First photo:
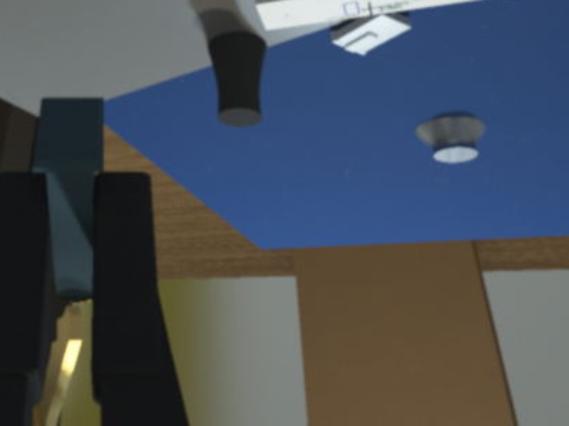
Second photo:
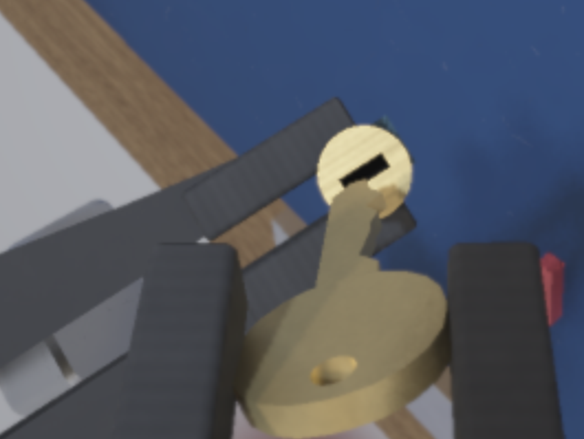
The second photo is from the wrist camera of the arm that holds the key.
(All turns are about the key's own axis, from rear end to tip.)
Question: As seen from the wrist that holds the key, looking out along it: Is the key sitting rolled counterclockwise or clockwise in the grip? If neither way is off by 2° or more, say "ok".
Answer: Counterclockwise
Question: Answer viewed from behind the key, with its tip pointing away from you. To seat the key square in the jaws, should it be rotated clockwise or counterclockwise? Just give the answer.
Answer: Clockwise
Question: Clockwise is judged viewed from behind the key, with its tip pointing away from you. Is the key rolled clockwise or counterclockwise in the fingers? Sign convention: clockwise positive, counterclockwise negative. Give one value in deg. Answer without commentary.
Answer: -16
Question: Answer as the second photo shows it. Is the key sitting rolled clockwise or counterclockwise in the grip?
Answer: Counterclockwise
